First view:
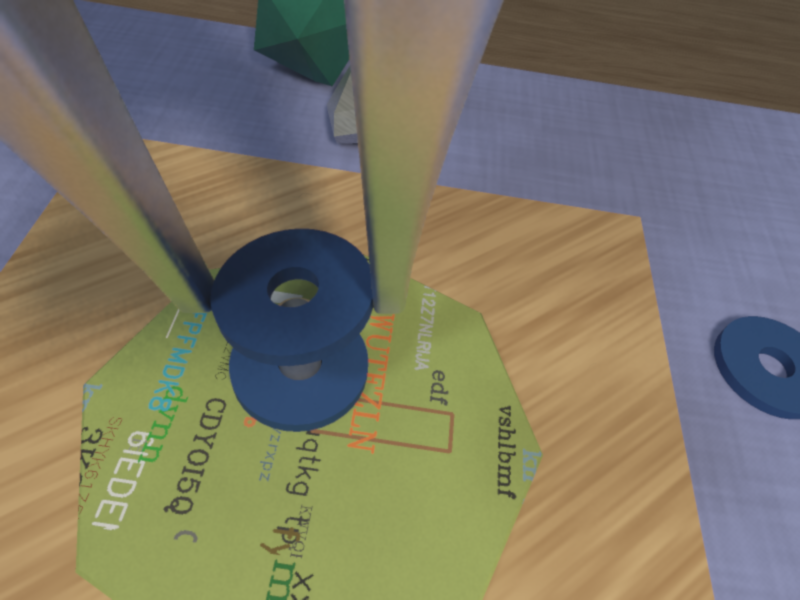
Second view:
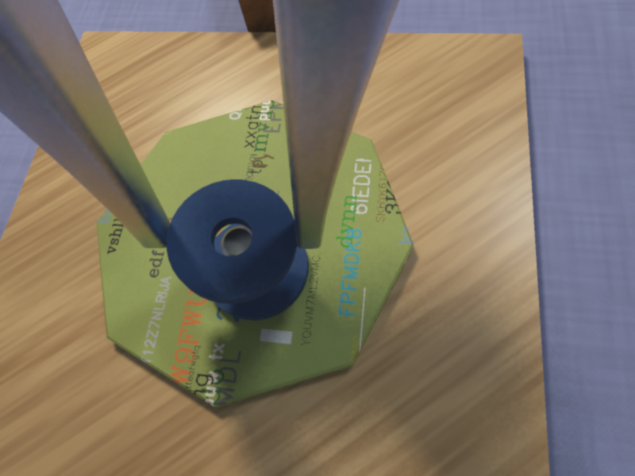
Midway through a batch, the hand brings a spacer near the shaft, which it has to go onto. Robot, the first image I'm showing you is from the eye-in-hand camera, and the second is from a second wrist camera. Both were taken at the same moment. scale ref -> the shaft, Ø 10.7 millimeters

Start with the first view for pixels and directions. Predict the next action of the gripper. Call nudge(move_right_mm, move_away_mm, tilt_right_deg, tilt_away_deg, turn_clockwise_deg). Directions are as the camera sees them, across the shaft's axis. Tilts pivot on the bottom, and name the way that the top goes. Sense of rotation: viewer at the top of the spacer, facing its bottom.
nudge(-0.2, -1.6, 6, -2, 0)
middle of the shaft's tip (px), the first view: (296, 313)
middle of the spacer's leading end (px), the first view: (295, 298)
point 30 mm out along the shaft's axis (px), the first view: (288, 220)
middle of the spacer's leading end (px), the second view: (234, 242)
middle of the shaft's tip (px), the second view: (237, 241)
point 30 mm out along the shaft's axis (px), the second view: (202, 193)
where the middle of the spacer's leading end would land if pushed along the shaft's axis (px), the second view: (237, 246)
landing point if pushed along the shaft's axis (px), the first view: (296, 307)
